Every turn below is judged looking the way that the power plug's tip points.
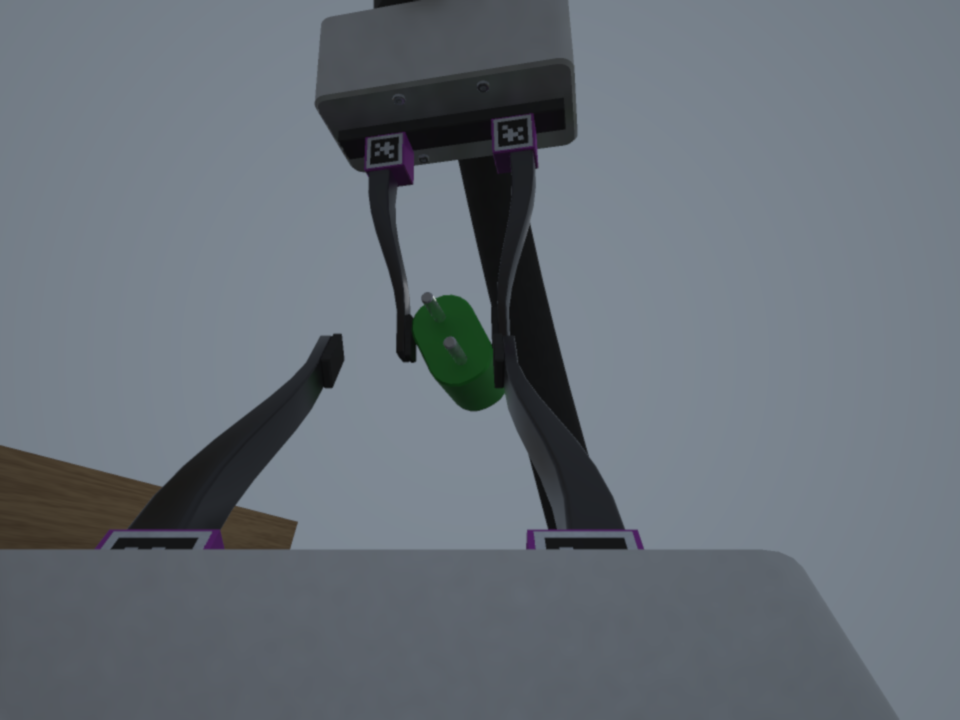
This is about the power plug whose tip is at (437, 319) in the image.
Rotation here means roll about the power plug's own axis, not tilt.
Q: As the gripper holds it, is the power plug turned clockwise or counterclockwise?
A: Clockwise
